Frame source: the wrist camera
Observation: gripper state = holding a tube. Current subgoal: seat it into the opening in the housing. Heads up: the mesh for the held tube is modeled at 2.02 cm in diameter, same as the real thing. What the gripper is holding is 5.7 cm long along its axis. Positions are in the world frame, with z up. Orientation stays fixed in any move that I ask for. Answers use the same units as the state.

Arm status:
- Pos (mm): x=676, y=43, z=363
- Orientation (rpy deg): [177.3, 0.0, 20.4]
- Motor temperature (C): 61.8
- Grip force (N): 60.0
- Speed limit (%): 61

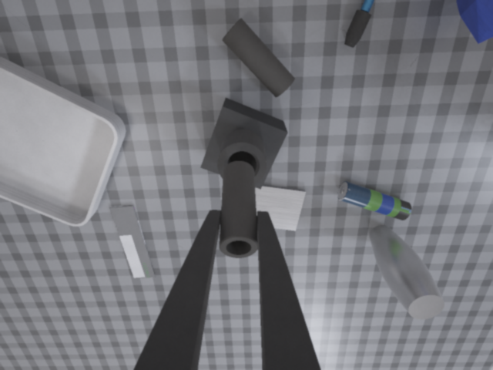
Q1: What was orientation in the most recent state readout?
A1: [177.3, 0.0, 20.4]
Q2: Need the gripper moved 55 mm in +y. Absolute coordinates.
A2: x=676, y=98, z=363
